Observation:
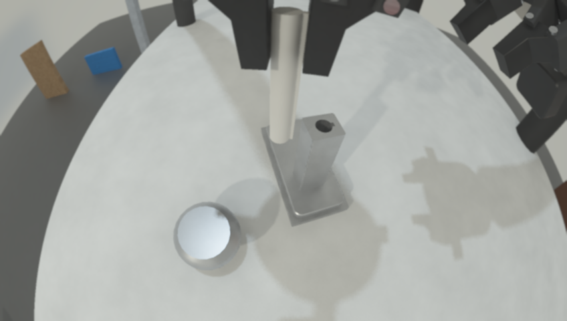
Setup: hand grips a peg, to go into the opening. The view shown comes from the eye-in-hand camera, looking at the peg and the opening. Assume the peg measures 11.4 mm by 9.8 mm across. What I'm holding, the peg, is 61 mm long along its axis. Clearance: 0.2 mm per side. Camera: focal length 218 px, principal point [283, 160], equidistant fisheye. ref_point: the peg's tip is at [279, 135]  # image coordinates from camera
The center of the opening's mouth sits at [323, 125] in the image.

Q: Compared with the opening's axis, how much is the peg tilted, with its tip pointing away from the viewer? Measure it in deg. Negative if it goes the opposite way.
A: 0
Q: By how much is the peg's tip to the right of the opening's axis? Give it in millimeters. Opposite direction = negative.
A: -22.1
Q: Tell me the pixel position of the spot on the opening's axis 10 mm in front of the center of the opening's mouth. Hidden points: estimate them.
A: [327, 113]
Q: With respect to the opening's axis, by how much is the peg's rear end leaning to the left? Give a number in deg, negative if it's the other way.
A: 0
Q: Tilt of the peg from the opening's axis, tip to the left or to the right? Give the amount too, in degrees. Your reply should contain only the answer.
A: 0 deg
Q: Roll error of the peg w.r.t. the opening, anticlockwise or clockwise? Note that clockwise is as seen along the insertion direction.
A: clockwise
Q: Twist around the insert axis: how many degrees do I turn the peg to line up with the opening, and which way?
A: 22°, counterclockwise
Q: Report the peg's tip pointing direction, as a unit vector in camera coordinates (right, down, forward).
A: [-0.05, 0.55, 0.83]
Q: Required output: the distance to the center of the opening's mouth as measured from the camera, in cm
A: 12.5 cm
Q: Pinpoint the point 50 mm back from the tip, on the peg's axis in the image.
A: [285, 41]
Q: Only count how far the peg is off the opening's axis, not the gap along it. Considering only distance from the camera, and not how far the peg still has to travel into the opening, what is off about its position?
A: It is too close to the camera
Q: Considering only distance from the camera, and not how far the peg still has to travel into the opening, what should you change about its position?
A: Move it farther from the camera
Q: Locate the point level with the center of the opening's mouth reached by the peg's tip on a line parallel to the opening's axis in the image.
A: [279, 143]
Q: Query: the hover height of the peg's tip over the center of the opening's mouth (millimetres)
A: 6.0 mm
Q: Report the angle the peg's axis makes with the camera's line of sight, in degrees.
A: 40 deg
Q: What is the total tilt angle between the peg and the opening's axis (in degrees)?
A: 0 deg
